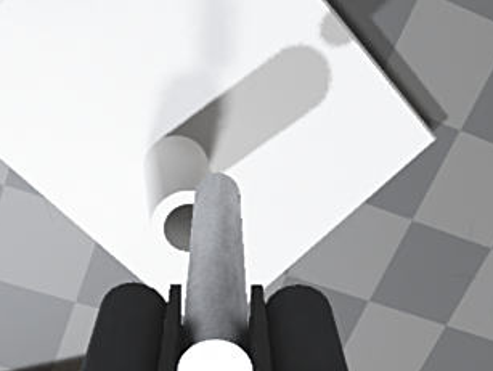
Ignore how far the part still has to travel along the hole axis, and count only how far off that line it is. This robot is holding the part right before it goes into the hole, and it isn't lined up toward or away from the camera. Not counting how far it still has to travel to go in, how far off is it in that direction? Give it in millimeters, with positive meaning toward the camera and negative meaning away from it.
+8.8 mm
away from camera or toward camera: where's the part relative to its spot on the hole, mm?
toward camera, 8.8 mm
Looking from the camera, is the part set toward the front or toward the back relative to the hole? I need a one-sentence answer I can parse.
It is set toward the front.
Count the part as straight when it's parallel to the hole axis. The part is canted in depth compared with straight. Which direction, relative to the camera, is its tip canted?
Away from the camera
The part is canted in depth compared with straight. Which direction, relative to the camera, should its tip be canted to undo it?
Toward the camera
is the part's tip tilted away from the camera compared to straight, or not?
yes
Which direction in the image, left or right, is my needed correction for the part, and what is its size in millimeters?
Left, 8.9 mm
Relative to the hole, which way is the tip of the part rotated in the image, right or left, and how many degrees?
Right, 6 degrees
